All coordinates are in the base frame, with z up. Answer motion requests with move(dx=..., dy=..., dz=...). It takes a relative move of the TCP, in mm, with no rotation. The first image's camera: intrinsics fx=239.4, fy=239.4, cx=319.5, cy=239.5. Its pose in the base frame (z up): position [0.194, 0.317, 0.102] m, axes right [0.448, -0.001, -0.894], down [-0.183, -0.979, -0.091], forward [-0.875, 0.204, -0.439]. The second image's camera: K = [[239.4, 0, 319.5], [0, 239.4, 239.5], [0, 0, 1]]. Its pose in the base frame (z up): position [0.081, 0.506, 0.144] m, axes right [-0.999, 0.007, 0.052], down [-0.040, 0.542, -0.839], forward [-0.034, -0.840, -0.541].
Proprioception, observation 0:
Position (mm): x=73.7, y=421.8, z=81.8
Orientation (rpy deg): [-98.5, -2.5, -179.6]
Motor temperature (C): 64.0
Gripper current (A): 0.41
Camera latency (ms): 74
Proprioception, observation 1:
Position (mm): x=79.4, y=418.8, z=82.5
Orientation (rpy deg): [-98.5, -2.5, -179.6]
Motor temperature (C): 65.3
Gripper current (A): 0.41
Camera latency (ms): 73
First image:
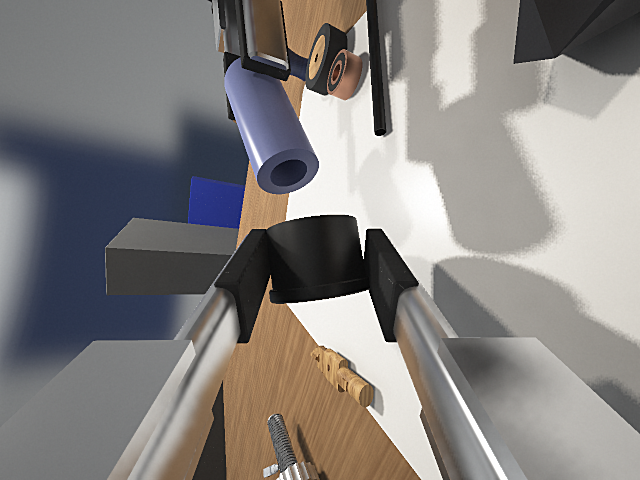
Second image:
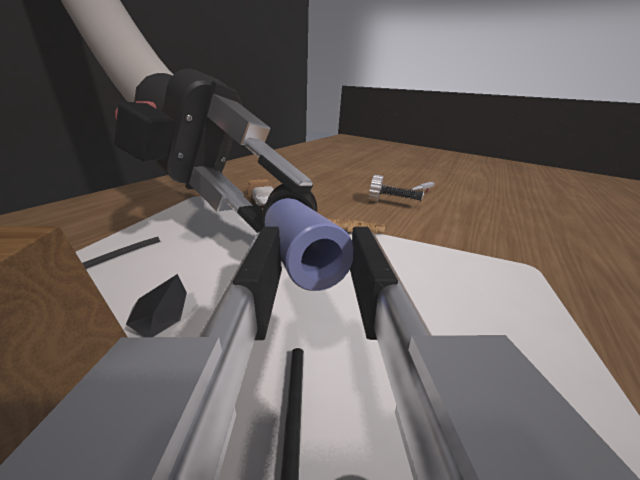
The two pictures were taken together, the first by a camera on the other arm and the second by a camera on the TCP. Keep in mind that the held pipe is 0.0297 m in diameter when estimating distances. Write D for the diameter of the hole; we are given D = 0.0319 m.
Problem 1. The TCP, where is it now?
x=79.4, y=418.8, z=82.5

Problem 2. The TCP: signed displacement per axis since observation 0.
x=5.7, y=-3.0, z=0.7
